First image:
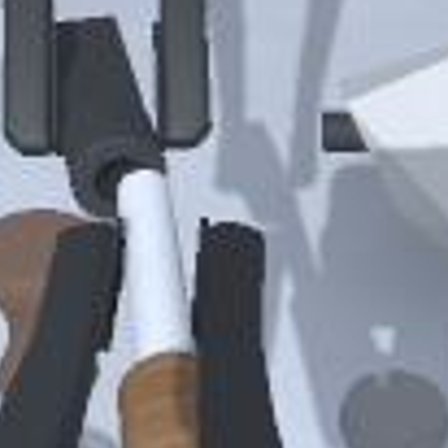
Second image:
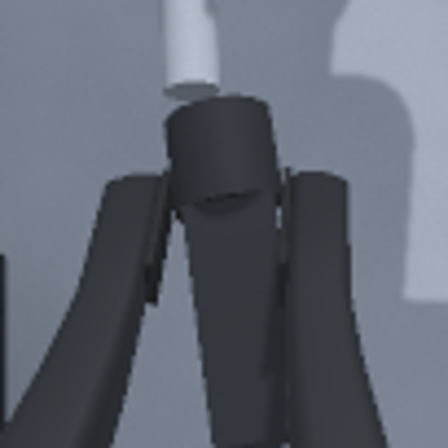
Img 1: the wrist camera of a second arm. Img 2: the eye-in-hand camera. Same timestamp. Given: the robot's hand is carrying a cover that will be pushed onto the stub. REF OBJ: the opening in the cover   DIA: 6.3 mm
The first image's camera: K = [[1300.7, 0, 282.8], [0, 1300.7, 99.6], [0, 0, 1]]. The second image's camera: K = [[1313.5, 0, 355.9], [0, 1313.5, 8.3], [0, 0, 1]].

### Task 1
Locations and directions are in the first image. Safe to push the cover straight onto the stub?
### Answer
Not yet. Swing the cover's tail end 5° right, pivoting on its leading end. Shift the cover 0.0025 m right. Then push it straight on.
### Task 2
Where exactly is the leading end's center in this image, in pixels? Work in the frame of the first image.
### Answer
(120, 180)
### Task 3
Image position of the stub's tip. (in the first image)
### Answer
(143, 192)
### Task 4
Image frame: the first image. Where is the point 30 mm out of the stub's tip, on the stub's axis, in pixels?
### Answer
(127, 68)
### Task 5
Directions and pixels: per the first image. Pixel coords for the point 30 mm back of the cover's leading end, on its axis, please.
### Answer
(86, 60)
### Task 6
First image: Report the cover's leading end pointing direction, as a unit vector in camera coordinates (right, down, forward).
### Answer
[0.25, 0.49, -0.83]
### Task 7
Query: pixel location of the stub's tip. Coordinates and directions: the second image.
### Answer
(191, 91)
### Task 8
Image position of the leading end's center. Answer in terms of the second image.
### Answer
(216, 114)
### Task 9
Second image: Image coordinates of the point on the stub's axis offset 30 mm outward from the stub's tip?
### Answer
(203, 379)
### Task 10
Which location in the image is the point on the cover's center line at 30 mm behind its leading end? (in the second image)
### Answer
(258, 402)
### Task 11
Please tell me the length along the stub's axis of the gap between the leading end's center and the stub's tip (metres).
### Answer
0.0028 m
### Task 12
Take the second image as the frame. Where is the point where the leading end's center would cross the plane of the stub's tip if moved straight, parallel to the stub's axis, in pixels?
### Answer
(215, 89)
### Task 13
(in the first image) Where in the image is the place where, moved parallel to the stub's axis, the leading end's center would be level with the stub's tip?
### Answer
(121, 194)
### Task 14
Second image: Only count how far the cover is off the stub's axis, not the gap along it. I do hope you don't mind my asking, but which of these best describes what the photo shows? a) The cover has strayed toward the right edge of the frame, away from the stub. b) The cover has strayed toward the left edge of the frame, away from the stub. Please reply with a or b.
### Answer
a
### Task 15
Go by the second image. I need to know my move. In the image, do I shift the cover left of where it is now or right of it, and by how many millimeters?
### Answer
Left of it, 2.5 mm
